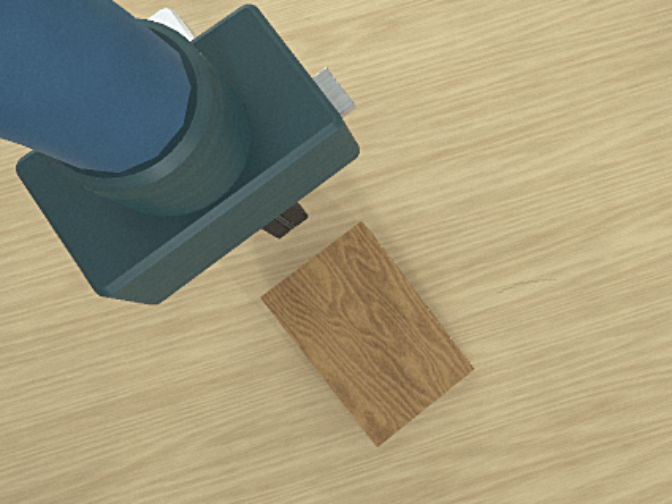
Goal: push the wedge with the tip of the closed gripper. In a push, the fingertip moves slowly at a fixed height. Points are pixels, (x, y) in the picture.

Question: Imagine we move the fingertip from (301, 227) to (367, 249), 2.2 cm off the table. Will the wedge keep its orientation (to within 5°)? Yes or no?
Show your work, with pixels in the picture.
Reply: In the picture, it goes mostly right.
The center of mass is at (356, 314). Projected to the push's height, it's at (352, 313).
The push's line passes above the center of mass.
Pushing right, above the center of mass, turns it clockwise.
Answer: No
